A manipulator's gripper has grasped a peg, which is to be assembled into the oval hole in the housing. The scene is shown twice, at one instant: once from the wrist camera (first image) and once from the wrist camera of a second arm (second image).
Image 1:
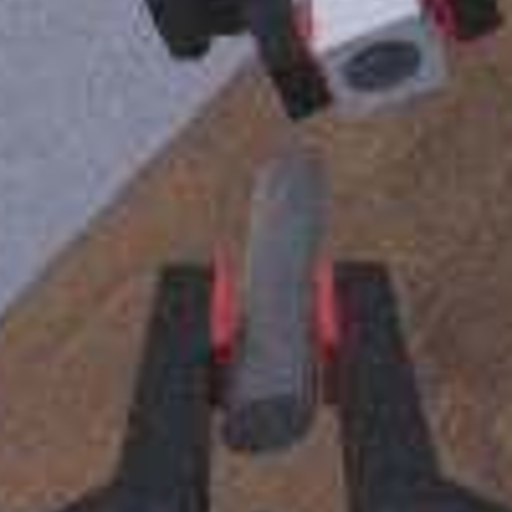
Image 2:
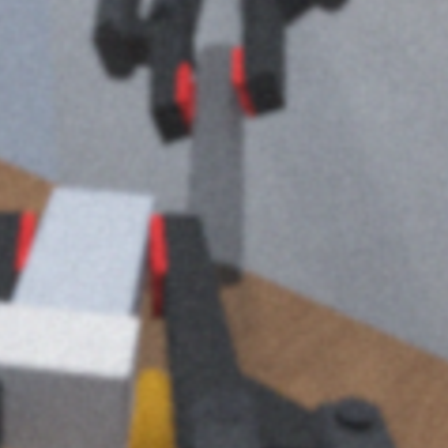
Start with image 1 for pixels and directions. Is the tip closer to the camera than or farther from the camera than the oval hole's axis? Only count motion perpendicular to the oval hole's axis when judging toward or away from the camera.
farther
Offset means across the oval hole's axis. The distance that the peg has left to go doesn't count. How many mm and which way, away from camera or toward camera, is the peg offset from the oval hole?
15.3 mm away from the camera.
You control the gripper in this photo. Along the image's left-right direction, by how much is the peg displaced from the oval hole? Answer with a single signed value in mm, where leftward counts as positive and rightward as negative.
+14.2 mm
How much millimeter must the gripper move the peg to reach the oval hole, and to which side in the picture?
14.2 mm to the right
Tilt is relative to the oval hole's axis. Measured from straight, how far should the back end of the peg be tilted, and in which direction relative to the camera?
9°, away from the camera
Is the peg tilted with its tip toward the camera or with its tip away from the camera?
It's tilted 9° with its tip away from the camera.
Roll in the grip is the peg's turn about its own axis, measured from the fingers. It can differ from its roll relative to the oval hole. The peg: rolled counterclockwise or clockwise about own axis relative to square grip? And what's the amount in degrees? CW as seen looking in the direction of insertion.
22° counterclockwise
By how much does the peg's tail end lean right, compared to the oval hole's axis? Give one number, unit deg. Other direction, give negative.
-1
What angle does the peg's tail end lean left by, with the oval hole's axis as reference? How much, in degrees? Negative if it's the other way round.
1
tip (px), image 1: (290, 171)
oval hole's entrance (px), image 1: (382, 67)
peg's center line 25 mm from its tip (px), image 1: (284, 241)
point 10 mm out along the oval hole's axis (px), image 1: (386, 100)
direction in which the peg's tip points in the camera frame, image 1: [0.06, -0.39, 0.92]
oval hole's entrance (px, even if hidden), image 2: (103, 224)
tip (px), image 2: (213, 274)
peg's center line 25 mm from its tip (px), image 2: (216, 182)
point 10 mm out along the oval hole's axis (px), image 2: (111, 194)
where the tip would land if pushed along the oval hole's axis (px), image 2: (212, 282)
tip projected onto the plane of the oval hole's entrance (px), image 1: (290, 164)
